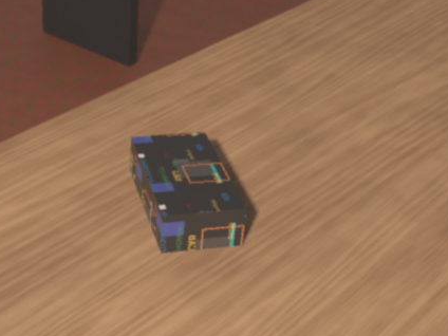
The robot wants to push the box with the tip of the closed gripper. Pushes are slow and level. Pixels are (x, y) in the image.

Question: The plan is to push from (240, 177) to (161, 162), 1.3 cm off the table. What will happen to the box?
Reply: It slides, and turns counterclockwise by about 40° (seen from above).
